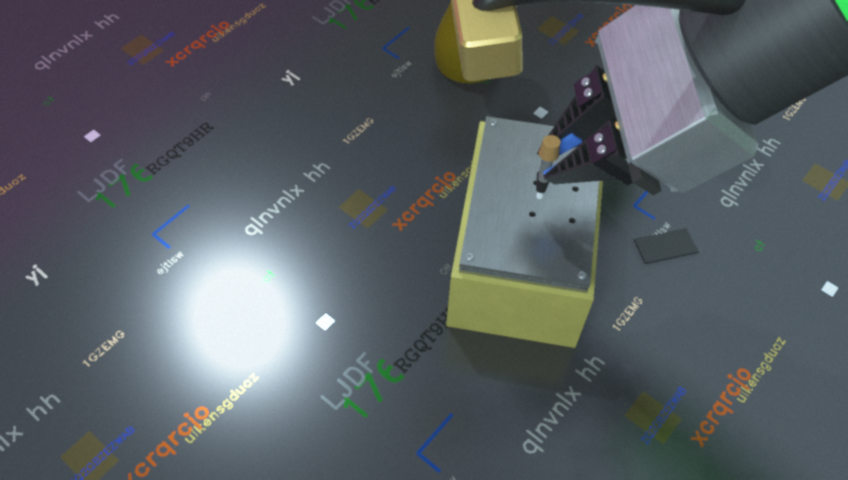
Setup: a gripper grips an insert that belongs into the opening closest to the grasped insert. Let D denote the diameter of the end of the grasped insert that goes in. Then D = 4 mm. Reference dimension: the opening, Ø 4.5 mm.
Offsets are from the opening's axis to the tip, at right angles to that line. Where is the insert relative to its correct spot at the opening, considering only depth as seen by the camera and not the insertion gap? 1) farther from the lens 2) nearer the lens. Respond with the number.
1

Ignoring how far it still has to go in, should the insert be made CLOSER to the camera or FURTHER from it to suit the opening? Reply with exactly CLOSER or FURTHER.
CLOSER

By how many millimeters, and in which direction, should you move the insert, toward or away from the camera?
3 mm toward the camera

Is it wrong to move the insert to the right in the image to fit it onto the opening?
Yes

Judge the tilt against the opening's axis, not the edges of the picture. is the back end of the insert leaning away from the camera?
yes

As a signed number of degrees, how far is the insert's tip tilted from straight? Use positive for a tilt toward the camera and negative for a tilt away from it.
+4°
